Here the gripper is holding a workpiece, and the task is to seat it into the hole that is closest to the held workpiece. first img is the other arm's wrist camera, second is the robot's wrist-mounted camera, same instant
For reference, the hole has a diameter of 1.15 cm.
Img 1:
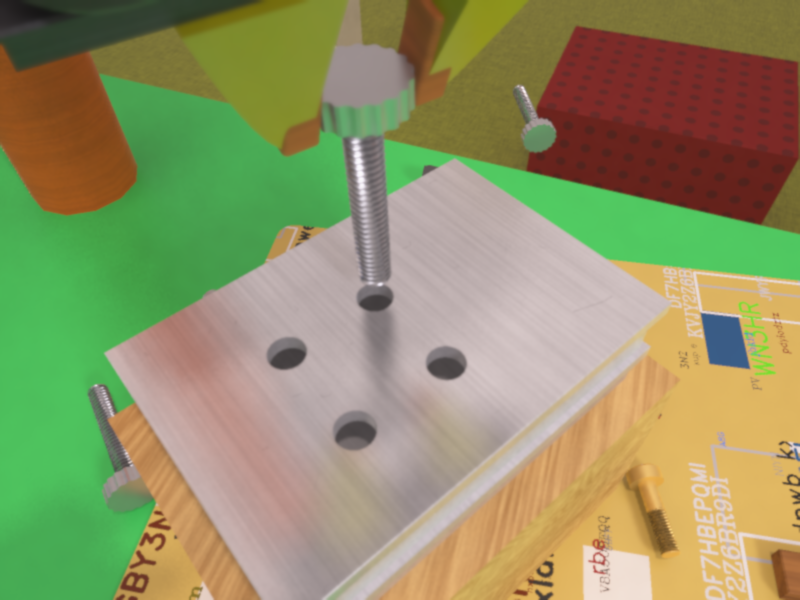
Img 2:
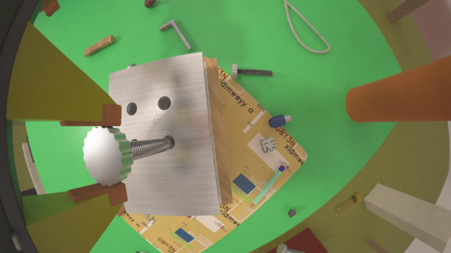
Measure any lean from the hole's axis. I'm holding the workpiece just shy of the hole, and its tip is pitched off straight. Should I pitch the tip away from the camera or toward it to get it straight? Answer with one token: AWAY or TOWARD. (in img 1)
TOWARD

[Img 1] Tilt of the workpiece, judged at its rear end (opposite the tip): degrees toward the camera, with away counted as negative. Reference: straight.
2°
